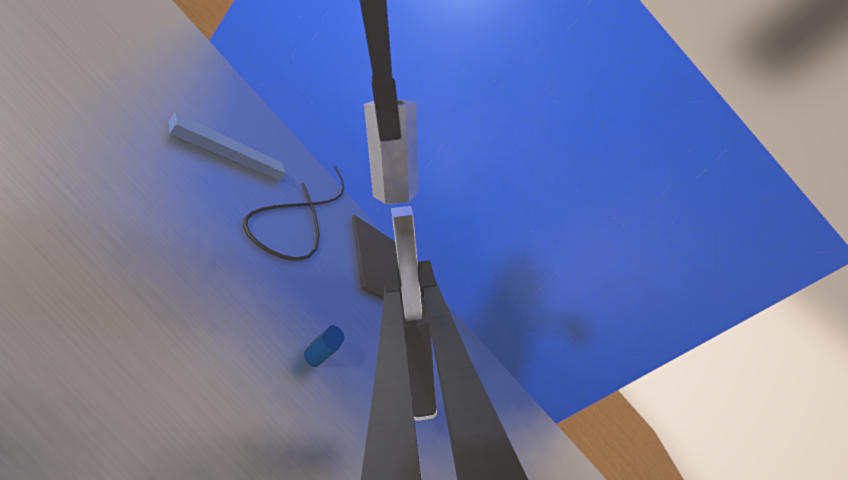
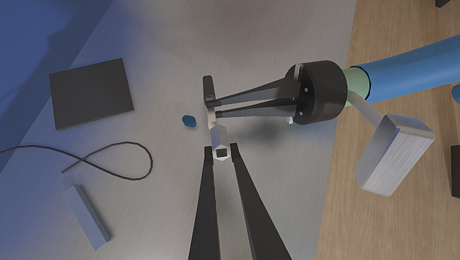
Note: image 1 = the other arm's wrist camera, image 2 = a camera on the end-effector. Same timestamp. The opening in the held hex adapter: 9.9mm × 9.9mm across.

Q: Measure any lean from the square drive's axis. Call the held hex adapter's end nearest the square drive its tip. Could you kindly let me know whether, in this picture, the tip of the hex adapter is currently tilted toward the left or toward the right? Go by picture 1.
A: The tip is tilted toward the left.
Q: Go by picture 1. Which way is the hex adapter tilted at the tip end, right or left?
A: Left
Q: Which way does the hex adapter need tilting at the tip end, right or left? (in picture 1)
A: Right
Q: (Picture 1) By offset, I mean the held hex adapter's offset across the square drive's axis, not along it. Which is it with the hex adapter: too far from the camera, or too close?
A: Too close to the camera, 5.7 mm.
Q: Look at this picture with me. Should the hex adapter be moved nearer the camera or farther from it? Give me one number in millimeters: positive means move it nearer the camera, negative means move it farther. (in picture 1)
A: -5.7 mm
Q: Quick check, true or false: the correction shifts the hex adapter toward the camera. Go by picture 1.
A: False
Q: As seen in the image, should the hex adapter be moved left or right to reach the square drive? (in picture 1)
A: Right
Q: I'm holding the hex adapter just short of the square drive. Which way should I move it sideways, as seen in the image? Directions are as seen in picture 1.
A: Right.
